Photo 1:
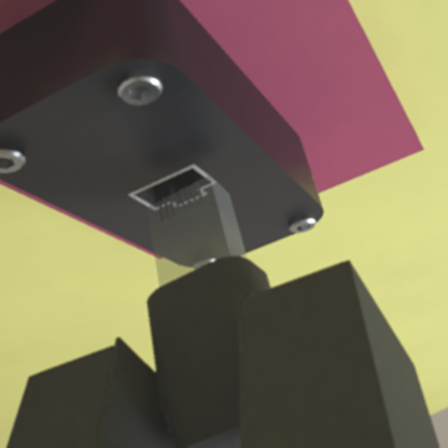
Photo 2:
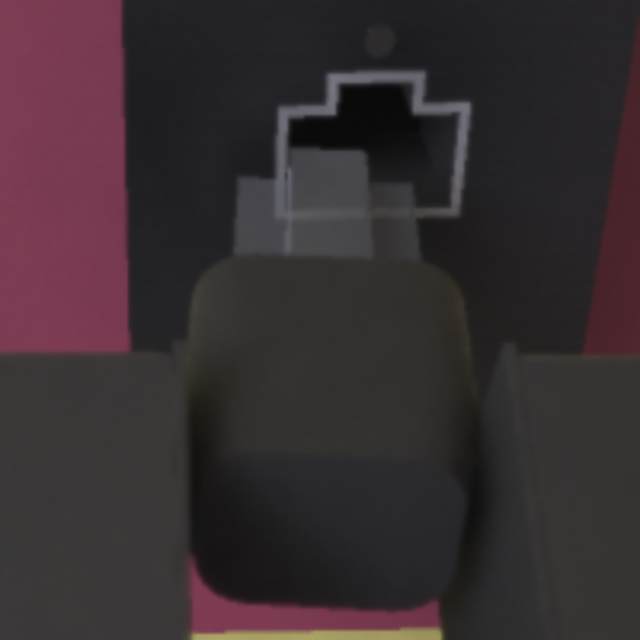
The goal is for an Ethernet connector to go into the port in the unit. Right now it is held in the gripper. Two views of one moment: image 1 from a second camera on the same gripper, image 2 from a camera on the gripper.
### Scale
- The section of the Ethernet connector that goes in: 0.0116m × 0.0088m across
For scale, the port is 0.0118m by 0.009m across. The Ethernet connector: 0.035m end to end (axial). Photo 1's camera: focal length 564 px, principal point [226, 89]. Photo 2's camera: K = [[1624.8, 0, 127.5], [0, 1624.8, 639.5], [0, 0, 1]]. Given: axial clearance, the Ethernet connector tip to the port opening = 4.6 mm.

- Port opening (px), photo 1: [173, 188]
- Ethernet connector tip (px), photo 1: [188, 199]
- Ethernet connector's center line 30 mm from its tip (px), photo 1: [231, 397]
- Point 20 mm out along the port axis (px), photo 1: [190, 305]
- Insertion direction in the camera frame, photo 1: [-0.19, -0.77, 0.62]
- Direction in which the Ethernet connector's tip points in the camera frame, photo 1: [-0.22, -0.69, 0.69]
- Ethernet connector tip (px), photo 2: [321, 224]
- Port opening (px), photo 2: [370, 162]
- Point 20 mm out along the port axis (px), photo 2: [410, 287]
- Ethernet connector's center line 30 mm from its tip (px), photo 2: [326, 483]
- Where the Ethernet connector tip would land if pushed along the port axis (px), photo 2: [314, 197]
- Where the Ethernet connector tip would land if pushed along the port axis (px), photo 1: [184, 174]
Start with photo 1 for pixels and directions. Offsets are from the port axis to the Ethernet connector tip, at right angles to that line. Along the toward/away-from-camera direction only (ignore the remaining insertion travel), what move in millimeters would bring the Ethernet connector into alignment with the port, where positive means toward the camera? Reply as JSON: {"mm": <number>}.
{"mm": -4.0}
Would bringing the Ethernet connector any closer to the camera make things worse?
Yes
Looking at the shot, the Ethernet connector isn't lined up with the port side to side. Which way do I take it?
Left
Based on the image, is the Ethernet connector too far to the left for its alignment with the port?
No
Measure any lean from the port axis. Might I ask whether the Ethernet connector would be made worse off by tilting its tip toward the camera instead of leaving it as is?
No
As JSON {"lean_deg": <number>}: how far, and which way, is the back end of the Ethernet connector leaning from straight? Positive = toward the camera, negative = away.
{"lean_deg": 6}
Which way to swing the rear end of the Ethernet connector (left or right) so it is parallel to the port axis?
Left
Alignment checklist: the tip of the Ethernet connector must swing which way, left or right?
right
